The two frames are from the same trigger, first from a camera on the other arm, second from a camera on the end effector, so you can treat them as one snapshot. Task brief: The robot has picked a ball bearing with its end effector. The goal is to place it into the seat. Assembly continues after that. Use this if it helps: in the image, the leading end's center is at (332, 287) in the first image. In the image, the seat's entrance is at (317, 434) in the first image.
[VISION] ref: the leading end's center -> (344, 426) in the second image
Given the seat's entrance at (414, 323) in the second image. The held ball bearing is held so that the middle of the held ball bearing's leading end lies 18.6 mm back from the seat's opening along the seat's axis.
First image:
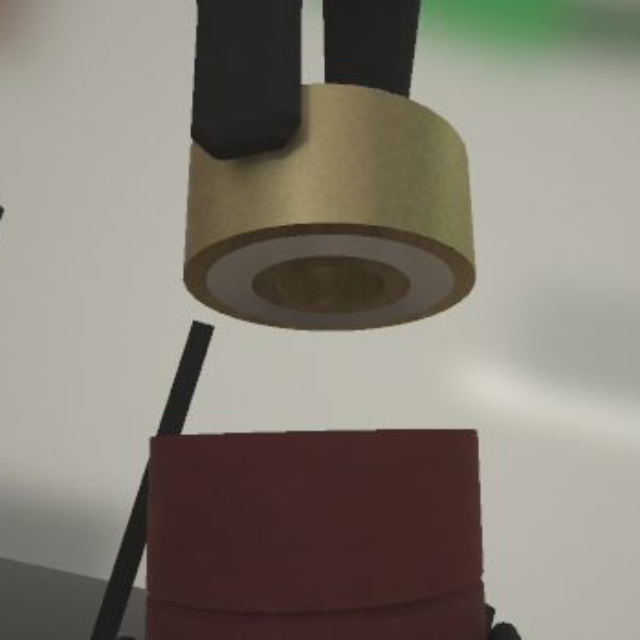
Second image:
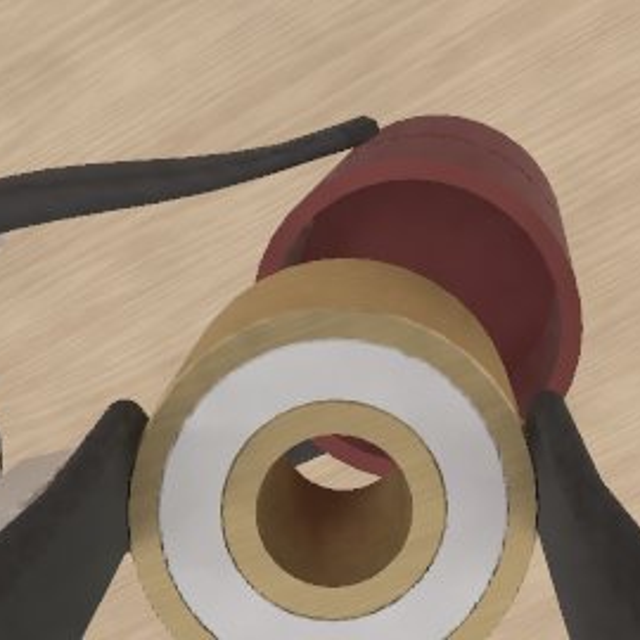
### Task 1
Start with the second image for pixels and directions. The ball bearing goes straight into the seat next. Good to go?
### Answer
Not yet. Tilt the ball bearing's back end 6° to the left and 5° away from the viewer, pivoting on its leading end. Move the ball bearing 3.9 mm to the right and 6.1 mm toward the viewer. Then push it straight in.
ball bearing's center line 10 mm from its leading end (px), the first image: (331, 217)
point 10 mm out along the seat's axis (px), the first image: (316, 360)
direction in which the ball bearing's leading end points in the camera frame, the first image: [0.03, 0.96, -0.27]
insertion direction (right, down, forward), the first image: [0.02, 0.99, -0.14]
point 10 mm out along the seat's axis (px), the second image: (404, 355)
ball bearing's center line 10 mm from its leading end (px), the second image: (339, 472)
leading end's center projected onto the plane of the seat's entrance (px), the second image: (371, 356)
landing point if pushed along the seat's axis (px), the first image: (333, 432)
